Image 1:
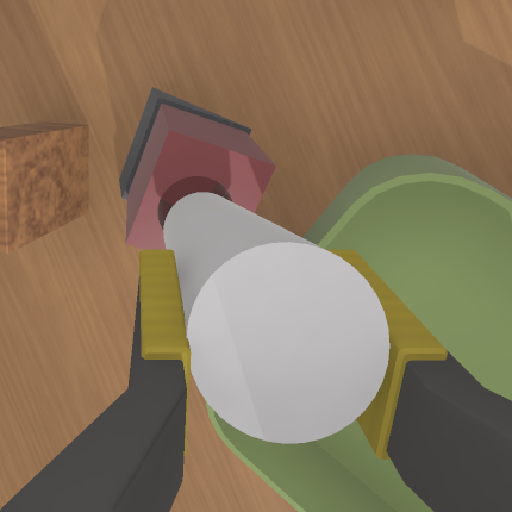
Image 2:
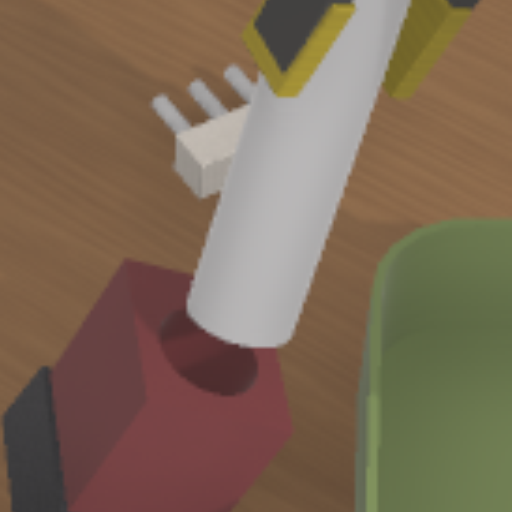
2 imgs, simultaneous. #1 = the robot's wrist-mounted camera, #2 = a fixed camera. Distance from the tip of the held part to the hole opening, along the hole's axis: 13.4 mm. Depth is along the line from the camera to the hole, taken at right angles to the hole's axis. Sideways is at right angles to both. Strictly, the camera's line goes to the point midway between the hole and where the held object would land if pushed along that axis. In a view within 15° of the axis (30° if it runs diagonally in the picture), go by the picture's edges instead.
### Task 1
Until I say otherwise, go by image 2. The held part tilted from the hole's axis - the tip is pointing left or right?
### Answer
right

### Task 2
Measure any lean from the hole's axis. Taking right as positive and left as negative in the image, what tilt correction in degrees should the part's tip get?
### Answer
-16°

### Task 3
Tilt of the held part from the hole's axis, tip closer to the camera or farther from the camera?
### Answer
closer
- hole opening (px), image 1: (195, 211)
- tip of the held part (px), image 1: (203, 231)
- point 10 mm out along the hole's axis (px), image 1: (199, 224)
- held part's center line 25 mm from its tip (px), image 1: (214, 246)
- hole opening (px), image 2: (208, 351)
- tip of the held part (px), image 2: (239, 318)
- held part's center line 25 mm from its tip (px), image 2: (271, 224)
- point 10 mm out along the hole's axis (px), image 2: (228, 324)
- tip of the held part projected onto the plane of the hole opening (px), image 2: (213, 354)
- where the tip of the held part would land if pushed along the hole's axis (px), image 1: (197, 214)
